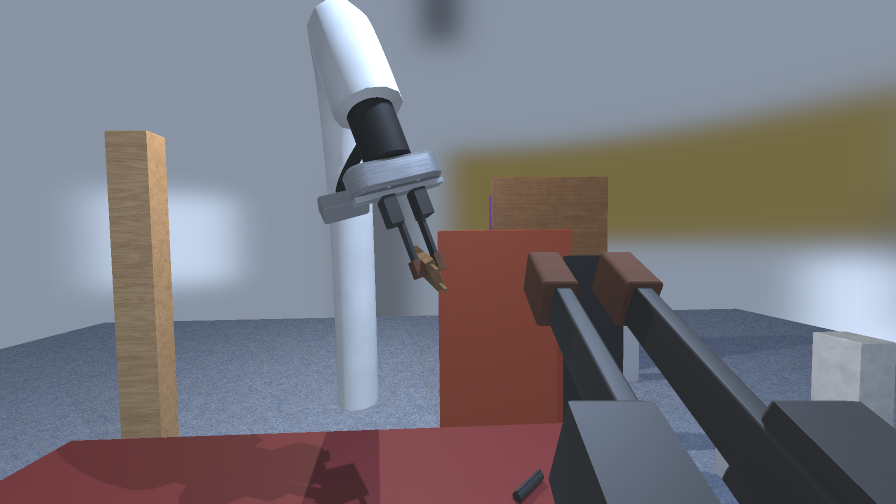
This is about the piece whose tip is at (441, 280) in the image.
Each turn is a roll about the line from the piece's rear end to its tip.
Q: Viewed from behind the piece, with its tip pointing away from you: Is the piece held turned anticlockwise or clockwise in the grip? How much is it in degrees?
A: clockwise, 15°
